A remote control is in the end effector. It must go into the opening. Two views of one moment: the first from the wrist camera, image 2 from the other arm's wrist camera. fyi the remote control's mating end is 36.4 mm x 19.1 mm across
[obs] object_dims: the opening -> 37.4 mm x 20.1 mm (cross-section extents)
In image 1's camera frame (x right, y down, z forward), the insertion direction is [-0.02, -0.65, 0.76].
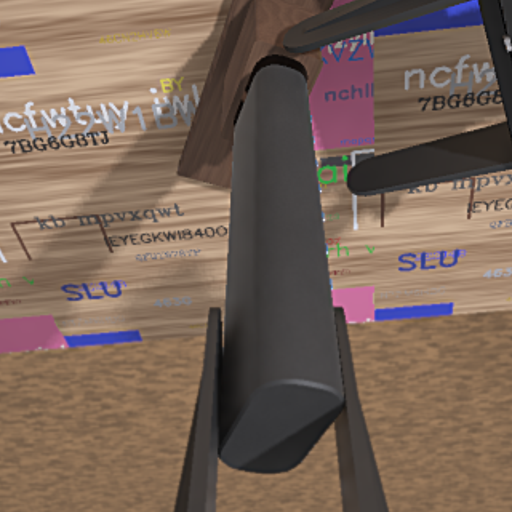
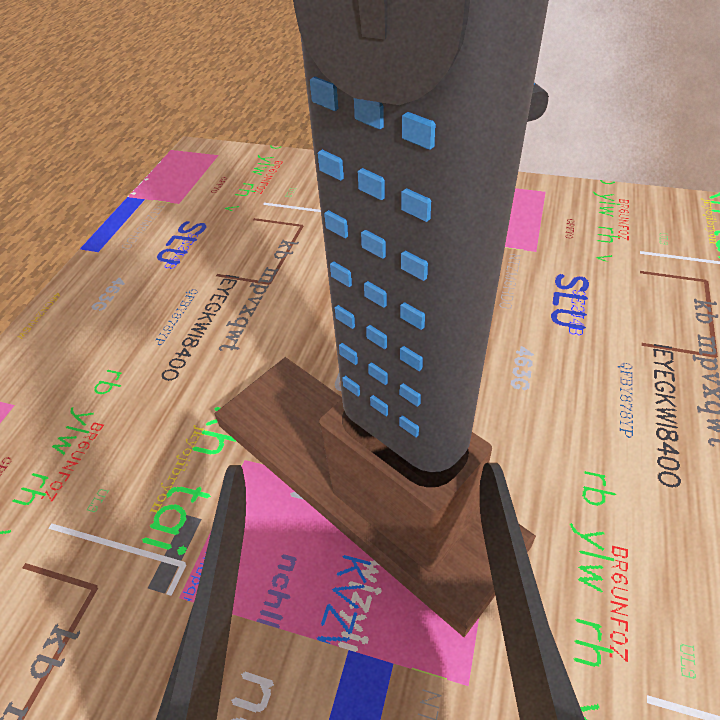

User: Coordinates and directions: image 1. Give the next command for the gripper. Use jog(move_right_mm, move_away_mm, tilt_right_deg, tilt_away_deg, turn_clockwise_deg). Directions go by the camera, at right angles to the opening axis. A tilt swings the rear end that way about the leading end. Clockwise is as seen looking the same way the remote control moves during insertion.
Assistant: jog(0.2, 0.4, 0, 1, 0)
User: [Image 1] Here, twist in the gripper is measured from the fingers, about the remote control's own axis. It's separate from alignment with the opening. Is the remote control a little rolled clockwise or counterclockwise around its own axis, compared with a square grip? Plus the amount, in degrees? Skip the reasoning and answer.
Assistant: 19° clockwise
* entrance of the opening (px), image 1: (269, 101)
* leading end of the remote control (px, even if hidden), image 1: (269, 110)
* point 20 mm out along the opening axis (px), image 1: (271, 132)
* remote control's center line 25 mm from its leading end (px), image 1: (270, 151)
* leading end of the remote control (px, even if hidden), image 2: (404, 420)
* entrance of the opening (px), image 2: (403, 433)
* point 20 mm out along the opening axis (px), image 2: (403, 389)
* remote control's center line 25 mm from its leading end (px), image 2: (406, 359)
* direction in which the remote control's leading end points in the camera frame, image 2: [0.05, 0.65, 0.76]
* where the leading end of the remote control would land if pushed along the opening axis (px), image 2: (404, 433)
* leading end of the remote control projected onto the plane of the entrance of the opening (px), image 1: (269, 100)
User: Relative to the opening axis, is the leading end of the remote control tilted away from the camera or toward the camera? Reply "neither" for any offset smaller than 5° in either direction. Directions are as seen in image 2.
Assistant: neither
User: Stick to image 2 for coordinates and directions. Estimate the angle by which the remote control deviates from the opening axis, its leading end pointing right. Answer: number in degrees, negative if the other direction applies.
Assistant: -1
